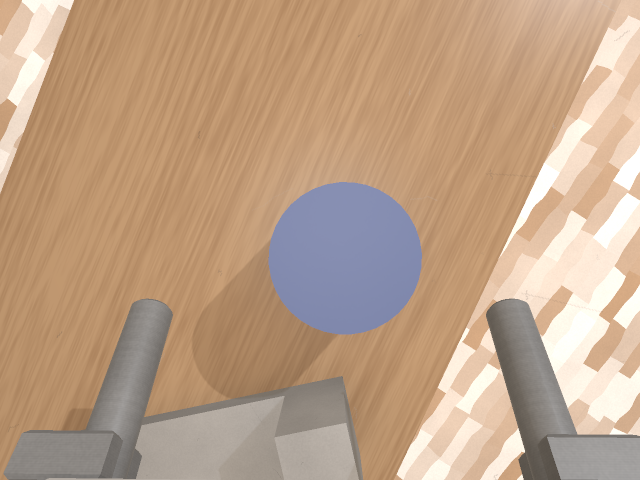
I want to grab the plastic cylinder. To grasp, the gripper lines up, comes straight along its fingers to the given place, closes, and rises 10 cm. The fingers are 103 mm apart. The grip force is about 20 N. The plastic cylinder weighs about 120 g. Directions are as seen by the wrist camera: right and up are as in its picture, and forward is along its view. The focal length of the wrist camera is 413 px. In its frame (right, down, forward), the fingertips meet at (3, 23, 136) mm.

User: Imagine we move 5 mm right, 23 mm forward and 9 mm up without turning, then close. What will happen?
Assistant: It's held firmly, and lifts cleanly.

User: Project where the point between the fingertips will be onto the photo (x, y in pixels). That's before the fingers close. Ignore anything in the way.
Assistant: (340, 274)
